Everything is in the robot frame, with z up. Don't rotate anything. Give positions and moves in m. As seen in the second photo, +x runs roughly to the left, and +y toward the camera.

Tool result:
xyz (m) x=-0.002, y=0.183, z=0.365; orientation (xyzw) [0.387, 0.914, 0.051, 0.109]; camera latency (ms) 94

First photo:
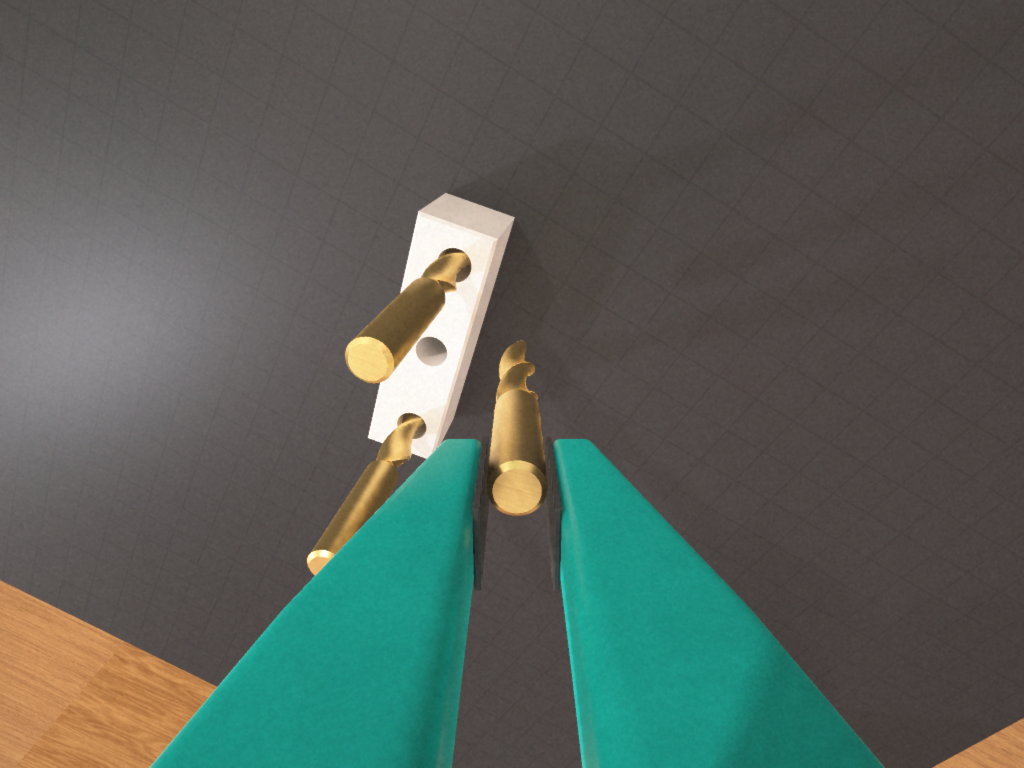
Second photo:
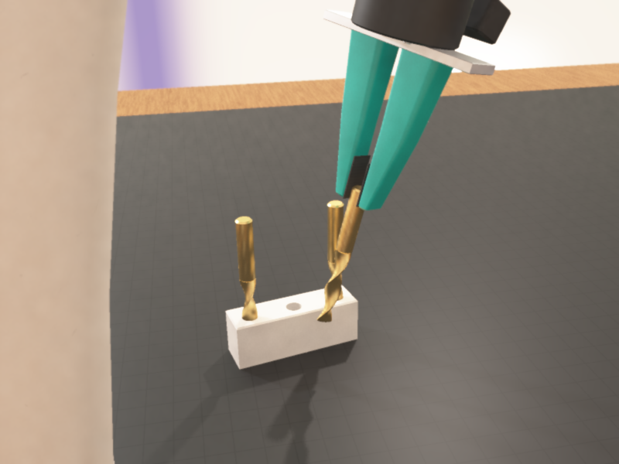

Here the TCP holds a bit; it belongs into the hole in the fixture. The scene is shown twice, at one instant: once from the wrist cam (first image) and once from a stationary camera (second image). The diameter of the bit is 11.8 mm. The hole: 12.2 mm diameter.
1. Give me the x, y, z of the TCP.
x=-0.002, y=0.183, z=0.365
